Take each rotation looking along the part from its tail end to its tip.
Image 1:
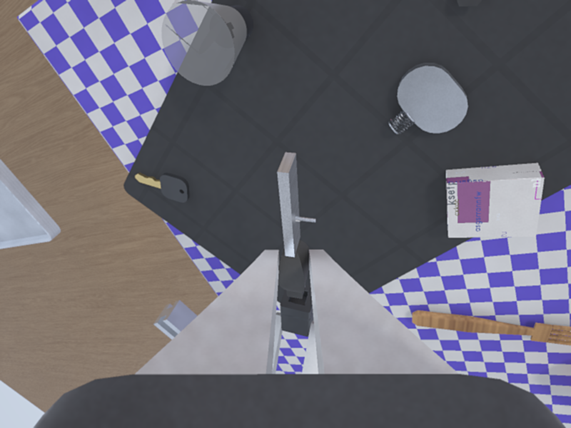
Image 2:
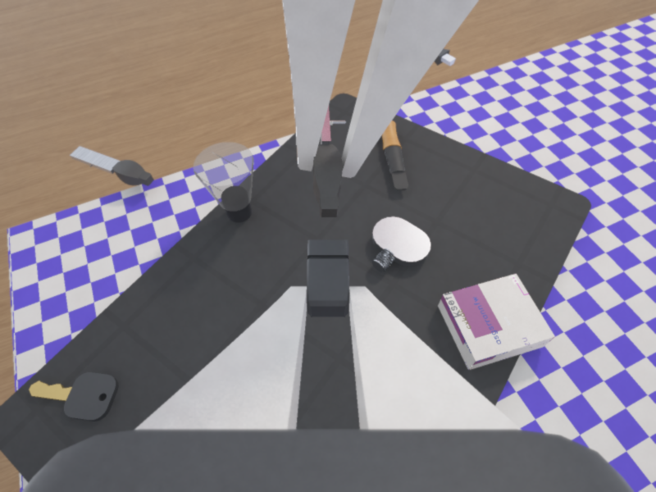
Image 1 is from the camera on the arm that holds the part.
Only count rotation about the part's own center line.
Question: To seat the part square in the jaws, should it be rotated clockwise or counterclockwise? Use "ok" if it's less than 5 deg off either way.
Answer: counterclockwise
